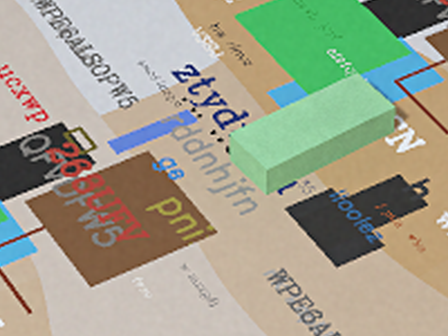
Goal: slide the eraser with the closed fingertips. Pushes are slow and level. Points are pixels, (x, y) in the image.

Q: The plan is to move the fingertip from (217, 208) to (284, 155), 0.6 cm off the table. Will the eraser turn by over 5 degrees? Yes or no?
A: No

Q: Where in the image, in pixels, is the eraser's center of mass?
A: (312, 132)

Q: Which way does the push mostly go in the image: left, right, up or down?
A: right
